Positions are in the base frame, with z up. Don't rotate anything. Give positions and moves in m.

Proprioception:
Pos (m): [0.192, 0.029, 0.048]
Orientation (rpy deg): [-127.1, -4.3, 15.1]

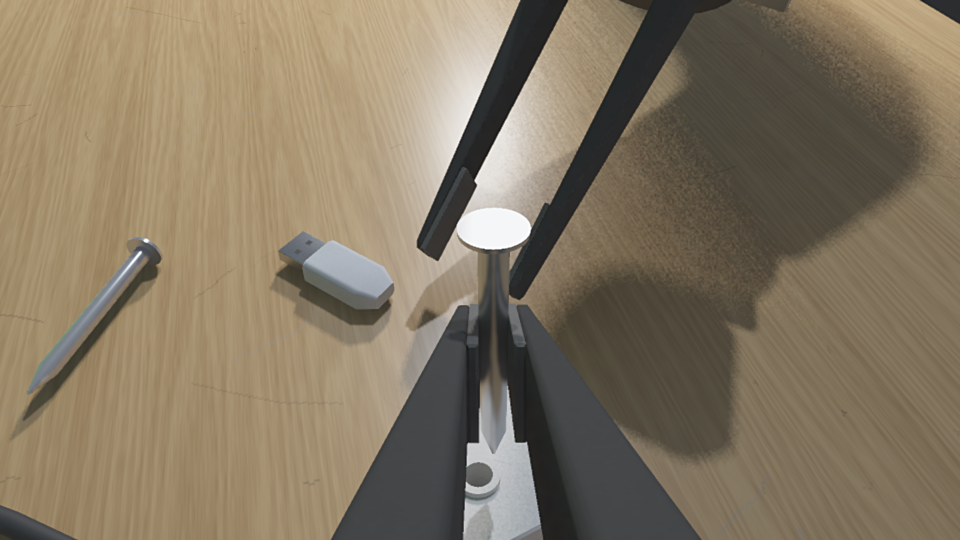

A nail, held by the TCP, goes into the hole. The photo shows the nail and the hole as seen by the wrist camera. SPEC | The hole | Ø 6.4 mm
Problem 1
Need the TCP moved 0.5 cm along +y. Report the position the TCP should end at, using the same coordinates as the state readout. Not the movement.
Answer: [0.192, 0.034, 0.048]
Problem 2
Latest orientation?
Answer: [-127.1, -4.3, 15.1]
